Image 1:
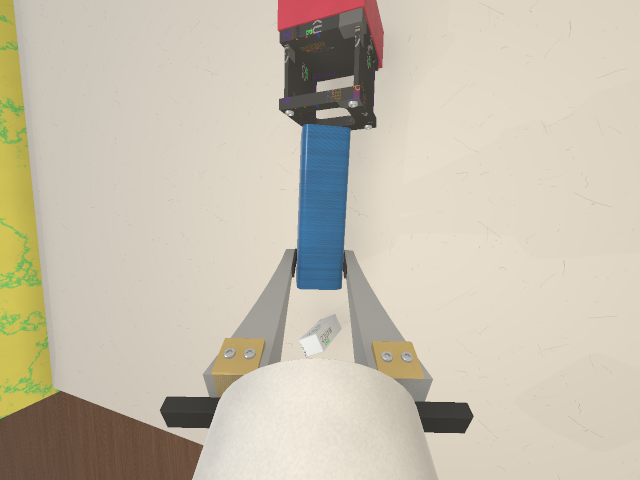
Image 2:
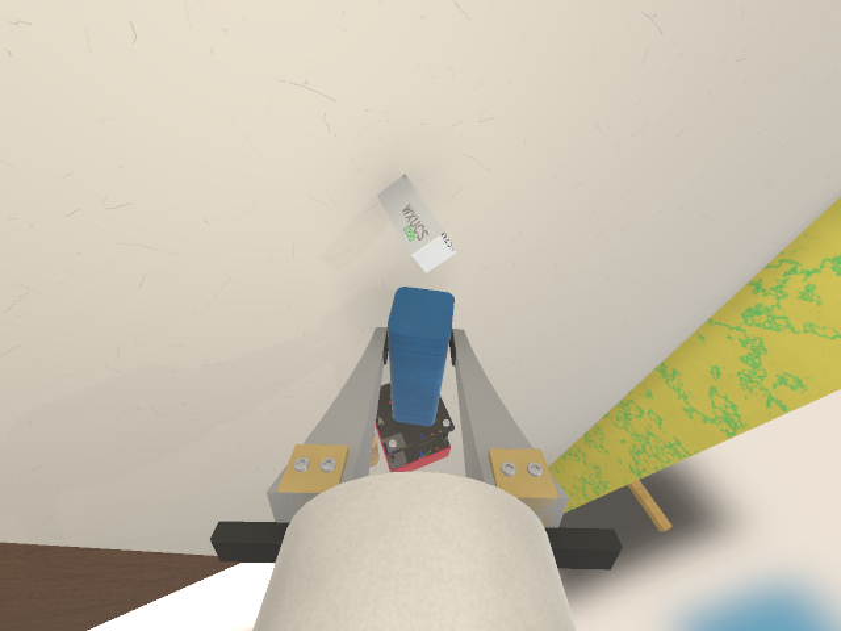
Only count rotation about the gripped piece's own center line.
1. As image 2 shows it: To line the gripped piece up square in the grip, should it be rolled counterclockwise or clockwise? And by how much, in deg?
Counterclockwise, 7 degrees
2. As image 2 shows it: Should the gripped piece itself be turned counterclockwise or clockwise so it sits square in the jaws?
Counterclockwise
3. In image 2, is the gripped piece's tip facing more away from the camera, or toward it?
Away
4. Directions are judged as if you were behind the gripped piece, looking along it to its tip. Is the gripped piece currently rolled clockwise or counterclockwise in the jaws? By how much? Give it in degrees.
Clockwise, 7 degrees
